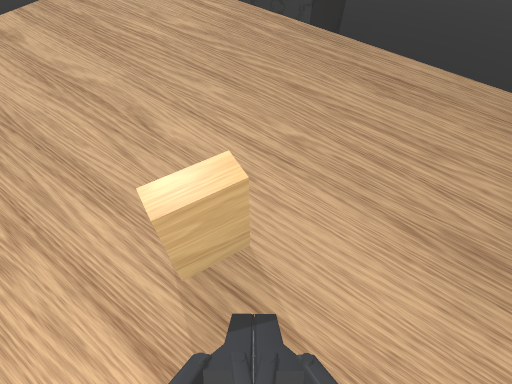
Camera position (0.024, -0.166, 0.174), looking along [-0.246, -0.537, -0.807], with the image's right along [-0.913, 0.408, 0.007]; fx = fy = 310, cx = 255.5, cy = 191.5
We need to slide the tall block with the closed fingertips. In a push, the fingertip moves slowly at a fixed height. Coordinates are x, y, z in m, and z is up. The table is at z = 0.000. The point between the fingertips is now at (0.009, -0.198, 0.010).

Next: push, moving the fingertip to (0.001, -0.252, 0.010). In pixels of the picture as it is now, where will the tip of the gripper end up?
(229, 236)

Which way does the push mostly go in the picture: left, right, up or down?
up

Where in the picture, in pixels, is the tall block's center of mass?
(203, 222)

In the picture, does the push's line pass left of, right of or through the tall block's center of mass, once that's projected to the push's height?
Right of it

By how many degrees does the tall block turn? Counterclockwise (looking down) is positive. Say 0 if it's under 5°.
27
